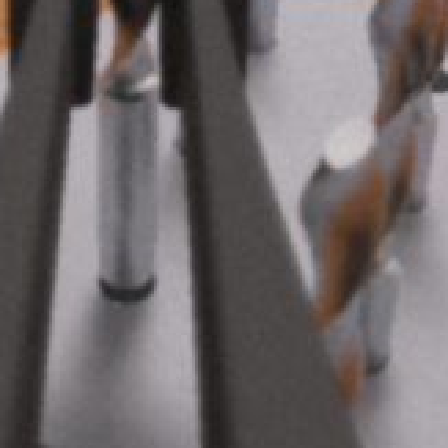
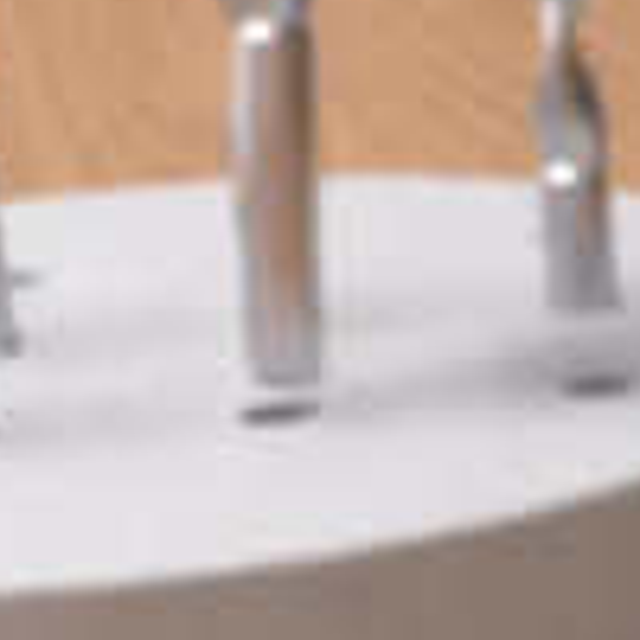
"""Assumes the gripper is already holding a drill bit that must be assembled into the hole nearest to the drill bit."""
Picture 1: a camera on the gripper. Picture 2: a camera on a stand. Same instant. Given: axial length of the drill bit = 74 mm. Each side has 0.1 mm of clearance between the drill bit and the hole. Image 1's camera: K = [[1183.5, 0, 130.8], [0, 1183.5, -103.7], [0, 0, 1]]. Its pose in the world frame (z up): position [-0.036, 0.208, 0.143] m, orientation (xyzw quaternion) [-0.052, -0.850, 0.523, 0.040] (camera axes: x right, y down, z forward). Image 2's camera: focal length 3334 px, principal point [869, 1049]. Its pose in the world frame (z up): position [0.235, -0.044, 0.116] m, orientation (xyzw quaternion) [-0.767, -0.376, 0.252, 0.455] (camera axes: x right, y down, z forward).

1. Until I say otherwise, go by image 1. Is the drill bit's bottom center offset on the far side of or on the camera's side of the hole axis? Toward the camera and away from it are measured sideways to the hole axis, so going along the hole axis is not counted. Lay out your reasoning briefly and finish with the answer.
Image 1: bottom at [126, 269], hole at [126, 280]
Image 2: bottom at [285, 380], hole at [278, 412]
Let g be the gap along the axis, d the offset away from image 1's camera, and s the offset to the right in image 1
s ≈ 0.0 mm
In image 1 it looks 1.4 mm out along the axis: 0.71 g + 0.7 d = 1.4
In image 2 it looks 2.9 mm out along the axis: 0.96 g - 0.08 d + 0.26 s = 2.9
Solving: g = 2.9 mm, d = -1.0 mm
Final answer: Camera's side

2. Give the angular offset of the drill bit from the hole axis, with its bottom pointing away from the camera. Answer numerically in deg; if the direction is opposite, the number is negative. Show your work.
If it were straight, the drill bit would be seen about 46° from end-on
It's seen about 40° from end-on
Its back end leans 46 - 40 = 6° towards the camera, so its bottom points away from the camera
Final answer: 6

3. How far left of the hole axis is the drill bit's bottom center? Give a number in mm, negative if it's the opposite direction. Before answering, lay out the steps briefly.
Bottom at [126, 269], hole at [126, 280]
Gap along the axis ≈ 3.0 mm
Pushed straight in, it lands at [126, 286]
Its miss has a component of 0.2 px left
Scale that way ≈ 7.52 px/mm
Offset = 0.2 / 7.52 = 0.0 mm
Final answer: 0.0

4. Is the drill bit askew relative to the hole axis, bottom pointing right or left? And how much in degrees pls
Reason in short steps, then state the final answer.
Bottom at [126, 269]
30 mm back along its center line: [128, 96]
If it were straight, that would be at [129, 81]
The difference has a component of 1.3 px left
At about 8.4 px/mm, that's 1.3 / 8.4 = 0.2 mm
Its back end leans asin(0.2 / 30) = 0° that way
Final answer: 0°

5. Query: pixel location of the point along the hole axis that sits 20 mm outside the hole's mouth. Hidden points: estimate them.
[128, 161]

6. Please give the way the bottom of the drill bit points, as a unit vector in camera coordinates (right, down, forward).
[-0.01, 0.85, 0.53]

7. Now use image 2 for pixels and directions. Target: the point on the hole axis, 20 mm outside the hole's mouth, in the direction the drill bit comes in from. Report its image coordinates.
[251, 203]

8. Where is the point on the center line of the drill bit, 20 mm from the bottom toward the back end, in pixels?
[277, 167]

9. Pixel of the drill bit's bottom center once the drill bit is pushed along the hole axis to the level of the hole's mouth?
[288, 410]

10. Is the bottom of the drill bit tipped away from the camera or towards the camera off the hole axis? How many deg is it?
1° towards

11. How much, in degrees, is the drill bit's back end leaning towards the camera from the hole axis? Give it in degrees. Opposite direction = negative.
-1
